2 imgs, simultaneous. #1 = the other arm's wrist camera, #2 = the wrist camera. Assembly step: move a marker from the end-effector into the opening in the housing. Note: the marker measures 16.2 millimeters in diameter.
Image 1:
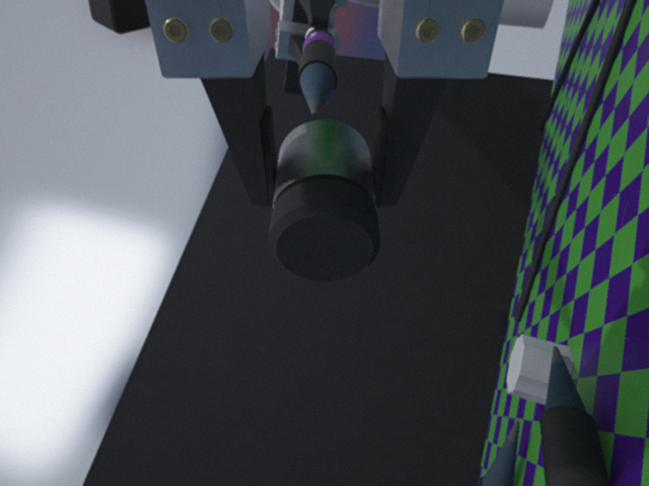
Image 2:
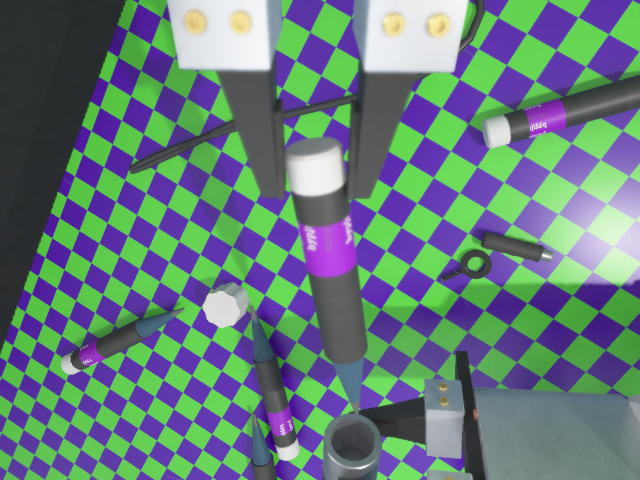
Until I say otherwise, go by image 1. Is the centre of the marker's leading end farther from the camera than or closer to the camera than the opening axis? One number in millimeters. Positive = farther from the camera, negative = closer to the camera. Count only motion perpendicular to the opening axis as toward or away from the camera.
-0.5
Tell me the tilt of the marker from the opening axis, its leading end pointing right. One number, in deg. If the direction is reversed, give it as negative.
-1
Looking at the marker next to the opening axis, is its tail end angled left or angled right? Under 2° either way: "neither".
neither
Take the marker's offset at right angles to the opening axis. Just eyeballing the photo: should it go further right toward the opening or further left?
It should go further right.
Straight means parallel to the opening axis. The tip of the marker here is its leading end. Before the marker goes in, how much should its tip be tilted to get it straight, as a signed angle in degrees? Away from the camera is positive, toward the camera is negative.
+10°
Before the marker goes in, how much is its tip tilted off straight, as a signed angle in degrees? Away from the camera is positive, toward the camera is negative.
-10°
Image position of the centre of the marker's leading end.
(315, 114)
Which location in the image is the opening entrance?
(324, 159)
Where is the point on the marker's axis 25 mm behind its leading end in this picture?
(316, 91)
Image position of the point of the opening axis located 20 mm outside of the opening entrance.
(324, 123)
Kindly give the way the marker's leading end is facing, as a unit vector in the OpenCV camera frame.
[-0.01, 0.60, -0.80]
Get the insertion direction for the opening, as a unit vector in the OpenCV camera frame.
[0.00, 0.72, -0.69]
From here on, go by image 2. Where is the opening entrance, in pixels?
(352, 439)
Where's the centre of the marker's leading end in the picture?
(356, 412)
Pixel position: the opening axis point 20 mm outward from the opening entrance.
(355, 412)
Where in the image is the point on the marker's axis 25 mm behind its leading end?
(349, 371)
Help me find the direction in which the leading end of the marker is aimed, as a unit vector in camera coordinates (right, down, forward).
[0.15, 0.84, 0.52]
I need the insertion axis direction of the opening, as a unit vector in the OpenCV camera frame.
[-0.01, 0.83, 0.56]
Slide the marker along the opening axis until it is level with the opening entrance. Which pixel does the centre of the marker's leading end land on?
(353, 445)
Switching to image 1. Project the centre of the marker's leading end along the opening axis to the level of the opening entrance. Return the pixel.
(314, 158)
